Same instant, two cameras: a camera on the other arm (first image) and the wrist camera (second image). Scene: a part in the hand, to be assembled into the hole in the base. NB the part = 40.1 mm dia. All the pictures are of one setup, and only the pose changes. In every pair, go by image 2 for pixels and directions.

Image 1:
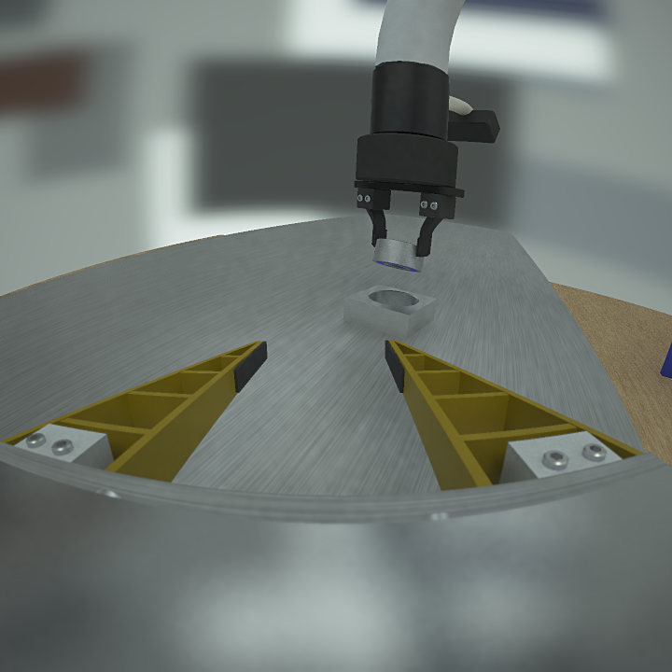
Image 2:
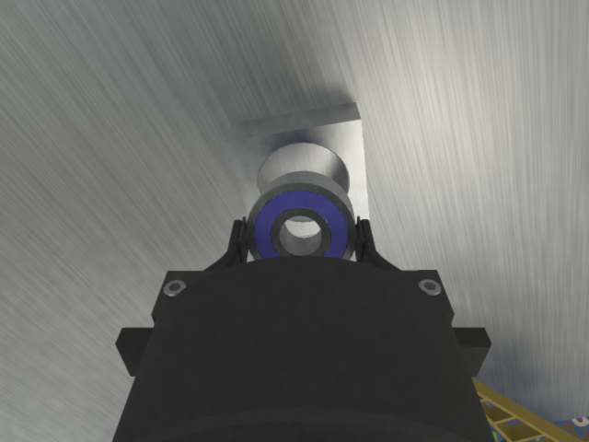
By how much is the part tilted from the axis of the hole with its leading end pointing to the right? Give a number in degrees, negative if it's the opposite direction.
4
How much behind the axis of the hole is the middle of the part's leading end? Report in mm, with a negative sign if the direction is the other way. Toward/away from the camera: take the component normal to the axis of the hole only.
0.0
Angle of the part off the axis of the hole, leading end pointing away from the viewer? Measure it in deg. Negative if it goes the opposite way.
18
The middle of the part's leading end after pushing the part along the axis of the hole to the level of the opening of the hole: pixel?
(303, 185)
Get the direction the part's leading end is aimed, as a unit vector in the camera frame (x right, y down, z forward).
[0.09, -0.33, 0.94]

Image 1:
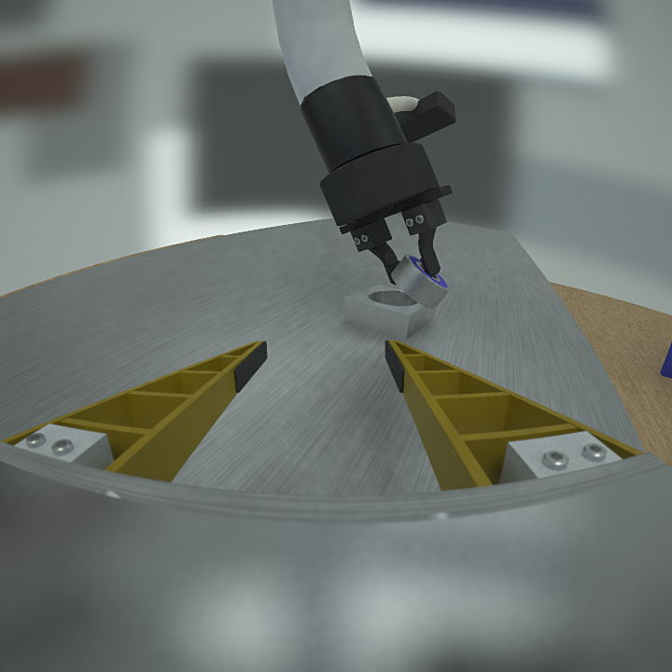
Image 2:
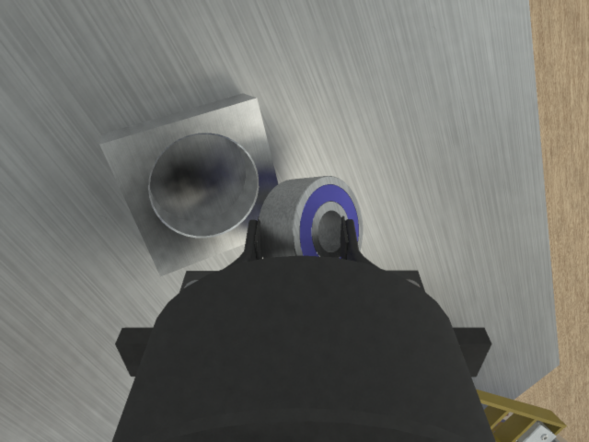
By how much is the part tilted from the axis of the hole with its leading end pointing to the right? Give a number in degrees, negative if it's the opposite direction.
-25
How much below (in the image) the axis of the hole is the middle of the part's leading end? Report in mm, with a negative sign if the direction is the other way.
16.0
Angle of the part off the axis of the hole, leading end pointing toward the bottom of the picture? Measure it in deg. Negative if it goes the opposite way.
16
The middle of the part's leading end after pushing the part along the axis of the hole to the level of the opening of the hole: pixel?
(281, 215)
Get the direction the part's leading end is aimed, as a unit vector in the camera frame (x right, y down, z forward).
[-0.72, 0.00, 0.70]

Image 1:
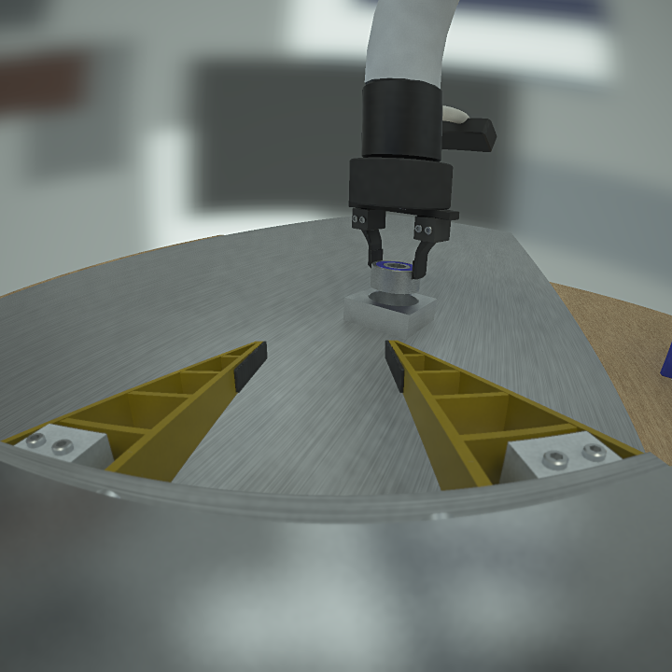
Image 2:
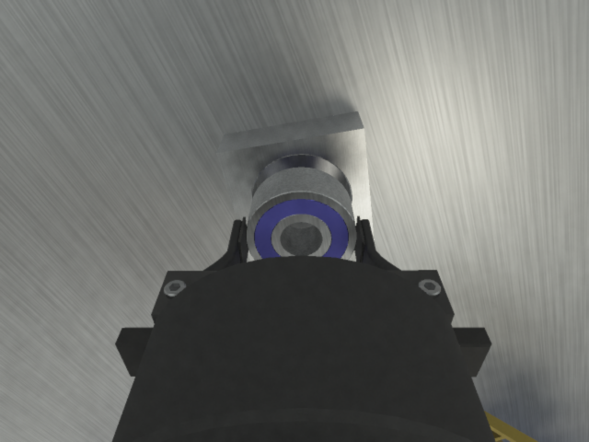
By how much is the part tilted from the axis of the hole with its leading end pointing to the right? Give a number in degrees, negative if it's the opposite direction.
0
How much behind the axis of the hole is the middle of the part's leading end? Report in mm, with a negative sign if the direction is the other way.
0.0
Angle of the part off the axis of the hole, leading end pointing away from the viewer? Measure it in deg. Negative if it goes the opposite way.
0
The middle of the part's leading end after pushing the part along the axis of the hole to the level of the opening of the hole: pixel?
(301, 200)
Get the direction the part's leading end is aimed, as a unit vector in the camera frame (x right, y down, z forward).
[0.01, -0.56, 0.83]

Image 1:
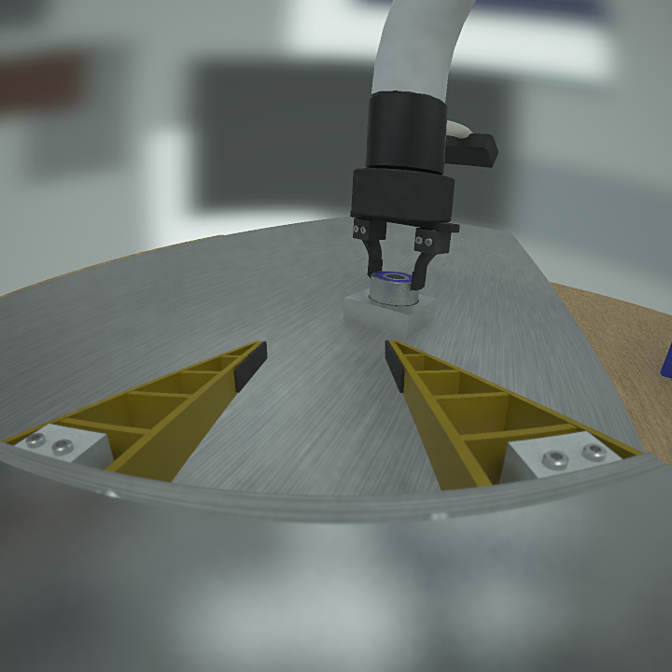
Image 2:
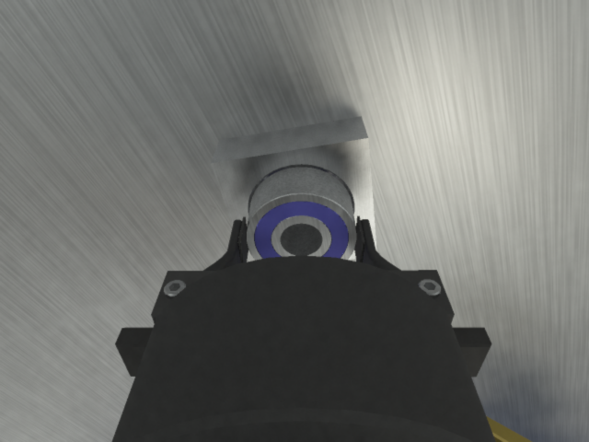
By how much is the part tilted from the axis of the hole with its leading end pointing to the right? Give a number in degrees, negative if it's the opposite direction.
0
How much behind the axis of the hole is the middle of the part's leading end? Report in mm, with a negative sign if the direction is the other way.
0.0
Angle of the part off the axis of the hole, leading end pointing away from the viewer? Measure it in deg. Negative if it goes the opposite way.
0
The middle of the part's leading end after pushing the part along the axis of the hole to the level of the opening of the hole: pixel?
(301, 211)
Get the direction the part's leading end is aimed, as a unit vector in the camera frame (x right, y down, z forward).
[0.01, -0.60, 0.80]
